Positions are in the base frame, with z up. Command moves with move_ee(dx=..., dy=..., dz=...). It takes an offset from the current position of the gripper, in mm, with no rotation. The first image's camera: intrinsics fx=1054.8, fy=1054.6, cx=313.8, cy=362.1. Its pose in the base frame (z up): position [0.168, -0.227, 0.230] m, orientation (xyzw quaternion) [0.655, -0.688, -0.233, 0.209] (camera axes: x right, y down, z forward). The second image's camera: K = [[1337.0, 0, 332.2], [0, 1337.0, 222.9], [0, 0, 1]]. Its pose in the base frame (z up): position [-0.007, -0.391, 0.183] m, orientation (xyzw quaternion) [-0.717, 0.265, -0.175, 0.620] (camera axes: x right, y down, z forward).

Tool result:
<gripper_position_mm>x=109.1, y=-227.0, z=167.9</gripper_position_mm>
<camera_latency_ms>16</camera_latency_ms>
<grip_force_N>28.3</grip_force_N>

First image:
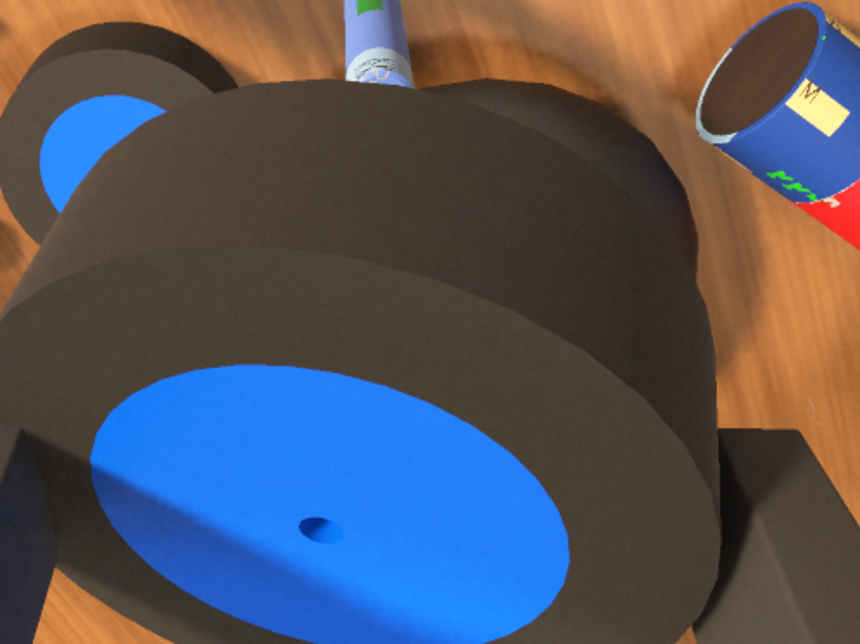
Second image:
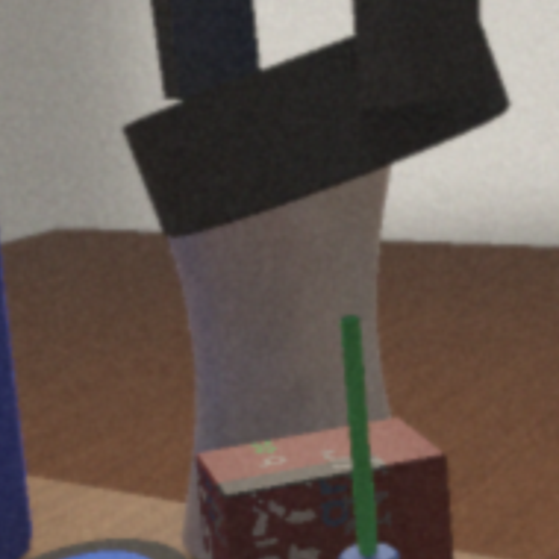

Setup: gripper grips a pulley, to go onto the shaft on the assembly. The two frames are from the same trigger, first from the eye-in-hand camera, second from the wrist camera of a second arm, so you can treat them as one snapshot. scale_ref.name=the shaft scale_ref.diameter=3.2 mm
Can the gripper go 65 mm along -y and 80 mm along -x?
move_ee(dx=-80.0, dy=-65.0, dz=0.0)
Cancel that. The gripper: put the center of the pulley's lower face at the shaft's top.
move_ee(dx=-2.3, dy=-3.3, dz=-21.9)
